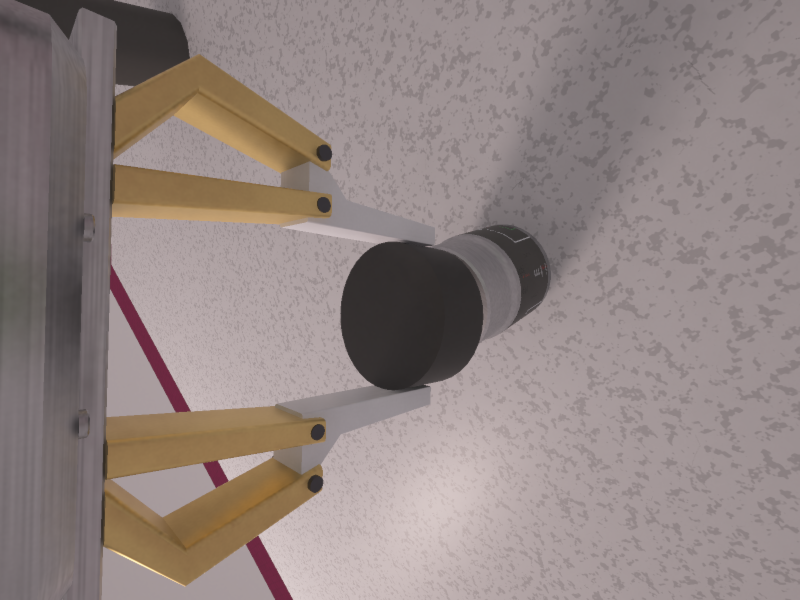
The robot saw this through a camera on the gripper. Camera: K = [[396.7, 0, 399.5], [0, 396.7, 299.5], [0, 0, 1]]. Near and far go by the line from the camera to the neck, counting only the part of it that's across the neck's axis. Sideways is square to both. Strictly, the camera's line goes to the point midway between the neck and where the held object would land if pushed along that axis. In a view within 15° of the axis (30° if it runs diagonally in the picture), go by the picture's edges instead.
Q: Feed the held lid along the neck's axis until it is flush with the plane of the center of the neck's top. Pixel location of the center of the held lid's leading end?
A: (451, 302)

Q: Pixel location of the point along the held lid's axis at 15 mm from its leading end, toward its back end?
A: (401, 315)

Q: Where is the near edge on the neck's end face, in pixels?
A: (480, 282)

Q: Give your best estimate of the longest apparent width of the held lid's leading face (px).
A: 133

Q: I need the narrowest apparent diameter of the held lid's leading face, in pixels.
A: 102

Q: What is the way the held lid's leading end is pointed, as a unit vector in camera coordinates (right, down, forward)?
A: [0.69, 0.02, 0.72]

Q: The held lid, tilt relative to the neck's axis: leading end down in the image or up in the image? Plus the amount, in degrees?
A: 16.0° down

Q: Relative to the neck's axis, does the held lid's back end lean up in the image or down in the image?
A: Up

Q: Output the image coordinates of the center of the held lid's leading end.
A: (426, 314)

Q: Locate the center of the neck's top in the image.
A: (439, 302)

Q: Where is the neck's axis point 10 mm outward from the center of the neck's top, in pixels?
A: (426, 308)

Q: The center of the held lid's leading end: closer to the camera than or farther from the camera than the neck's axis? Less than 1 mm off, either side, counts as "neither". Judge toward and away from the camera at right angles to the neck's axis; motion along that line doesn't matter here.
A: Closer

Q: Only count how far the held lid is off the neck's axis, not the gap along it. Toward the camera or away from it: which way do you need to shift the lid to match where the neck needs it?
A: Away

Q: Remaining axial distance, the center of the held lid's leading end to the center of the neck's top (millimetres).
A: 19 mm

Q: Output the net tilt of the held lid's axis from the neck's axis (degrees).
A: 16.7
